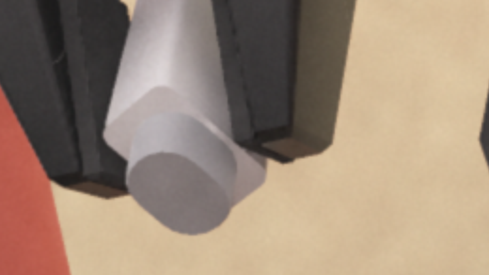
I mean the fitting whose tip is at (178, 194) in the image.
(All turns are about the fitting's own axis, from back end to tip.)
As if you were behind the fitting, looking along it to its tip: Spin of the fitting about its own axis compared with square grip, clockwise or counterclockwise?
Clockwise

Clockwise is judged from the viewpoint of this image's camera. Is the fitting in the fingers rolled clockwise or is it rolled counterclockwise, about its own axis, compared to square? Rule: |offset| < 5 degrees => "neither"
Counterclockwise

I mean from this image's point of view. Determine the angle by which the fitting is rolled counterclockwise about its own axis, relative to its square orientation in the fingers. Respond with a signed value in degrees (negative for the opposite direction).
26.1

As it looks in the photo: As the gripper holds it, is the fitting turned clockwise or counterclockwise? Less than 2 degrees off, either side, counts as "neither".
Counterclockwise
